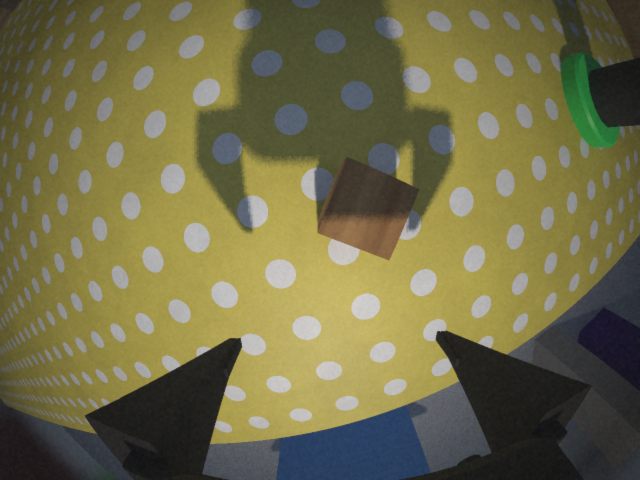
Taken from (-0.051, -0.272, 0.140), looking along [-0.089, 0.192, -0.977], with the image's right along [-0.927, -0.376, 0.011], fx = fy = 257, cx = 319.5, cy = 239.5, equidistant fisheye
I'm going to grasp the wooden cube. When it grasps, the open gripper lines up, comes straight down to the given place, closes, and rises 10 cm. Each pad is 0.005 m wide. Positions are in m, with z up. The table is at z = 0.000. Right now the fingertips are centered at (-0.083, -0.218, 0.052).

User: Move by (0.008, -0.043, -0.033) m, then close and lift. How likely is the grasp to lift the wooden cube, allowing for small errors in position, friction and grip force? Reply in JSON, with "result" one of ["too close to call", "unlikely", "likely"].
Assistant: {"result": "likely"}
